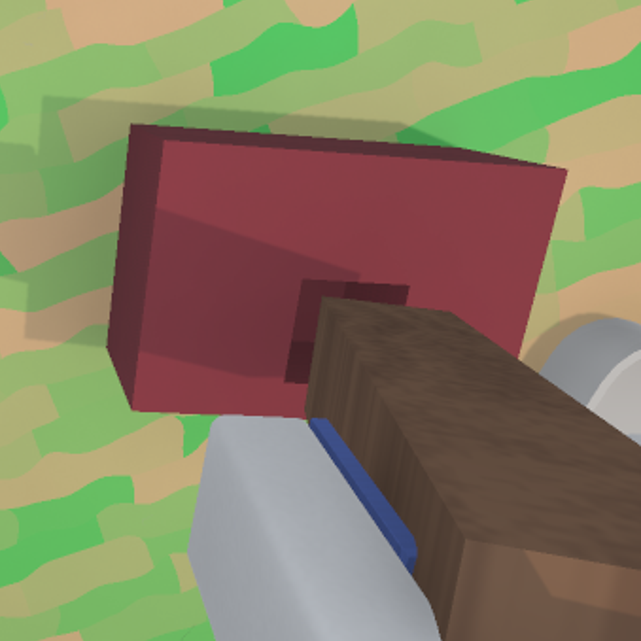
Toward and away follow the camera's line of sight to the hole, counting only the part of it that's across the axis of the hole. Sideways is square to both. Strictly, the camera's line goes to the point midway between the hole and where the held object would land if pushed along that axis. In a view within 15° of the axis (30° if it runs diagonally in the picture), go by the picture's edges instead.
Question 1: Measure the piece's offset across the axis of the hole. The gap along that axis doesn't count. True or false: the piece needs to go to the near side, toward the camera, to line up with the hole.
False
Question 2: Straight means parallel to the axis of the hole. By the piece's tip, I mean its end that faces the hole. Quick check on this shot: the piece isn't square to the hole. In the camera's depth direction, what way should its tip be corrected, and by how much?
Toward the camera, 18°
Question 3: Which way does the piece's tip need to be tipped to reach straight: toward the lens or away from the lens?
Toward the lens, by 18°.
